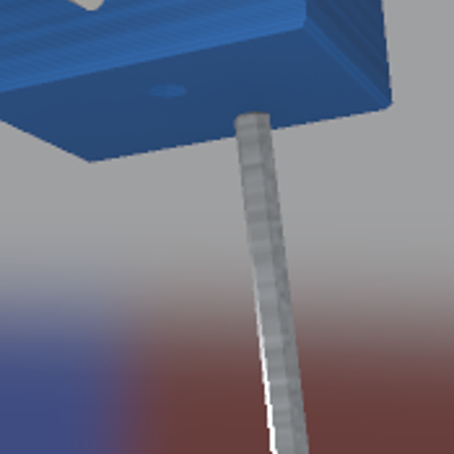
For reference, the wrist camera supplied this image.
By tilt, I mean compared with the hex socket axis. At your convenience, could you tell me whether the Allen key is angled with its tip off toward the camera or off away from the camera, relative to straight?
Toward
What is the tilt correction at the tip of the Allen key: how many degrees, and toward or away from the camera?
8° away from the camera
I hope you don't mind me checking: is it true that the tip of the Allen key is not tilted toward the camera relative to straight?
No
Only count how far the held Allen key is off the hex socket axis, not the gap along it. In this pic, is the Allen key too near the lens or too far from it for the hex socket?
Too far
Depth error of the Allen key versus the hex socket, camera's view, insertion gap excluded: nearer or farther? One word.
farther
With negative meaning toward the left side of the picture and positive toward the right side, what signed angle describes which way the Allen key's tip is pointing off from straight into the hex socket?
-3°
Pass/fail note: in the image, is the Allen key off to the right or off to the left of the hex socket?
Off to the right
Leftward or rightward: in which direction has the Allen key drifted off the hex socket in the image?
Rightward
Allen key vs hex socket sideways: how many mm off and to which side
8.4 mm, right
